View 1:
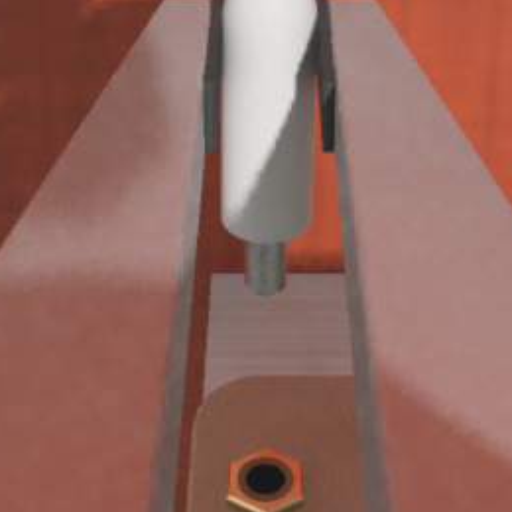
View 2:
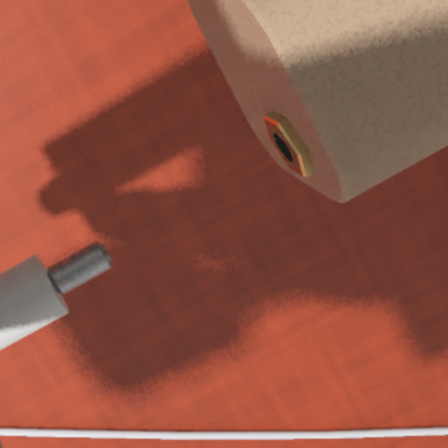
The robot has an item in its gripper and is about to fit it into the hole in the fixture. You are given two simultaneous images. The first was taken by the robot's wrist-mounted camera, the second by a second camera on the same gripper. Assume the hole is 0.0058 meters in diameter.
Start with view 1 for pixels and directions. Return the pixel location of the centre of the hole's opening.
(265, 479)

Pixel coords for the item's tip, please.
(265, 287)

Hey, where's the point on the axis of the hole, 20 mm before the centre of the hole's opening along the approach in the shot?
(265, 365)

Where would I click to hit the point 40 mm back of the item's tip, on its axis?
(269, 15)

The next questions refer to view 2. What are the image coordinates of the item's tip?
(107, 252)

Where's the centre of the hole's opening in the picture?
(283, 147)

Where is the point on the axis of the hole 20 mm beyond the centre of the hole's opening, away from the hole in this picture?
(177, 207)

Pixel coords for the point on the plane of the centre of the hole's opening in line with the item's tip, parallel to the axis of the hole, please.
(287, 149)

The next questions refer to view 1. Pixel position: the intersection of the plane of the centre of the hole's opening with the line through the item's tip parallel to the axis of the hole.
(265, 488)

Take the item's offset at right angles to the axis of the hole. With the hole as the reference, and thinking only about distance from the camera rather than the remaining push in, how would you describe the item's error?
Closer to the camera than the target

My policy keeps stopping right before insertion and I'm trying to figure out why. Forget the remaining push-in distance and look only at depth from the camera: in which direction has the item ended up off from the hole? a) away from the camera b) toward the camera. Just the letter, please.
b

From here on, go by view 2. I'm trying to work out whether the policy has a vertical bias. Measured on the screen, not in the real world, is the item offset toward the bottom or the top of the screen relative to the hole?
Bottom

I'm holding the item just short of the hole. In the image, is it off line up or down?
down
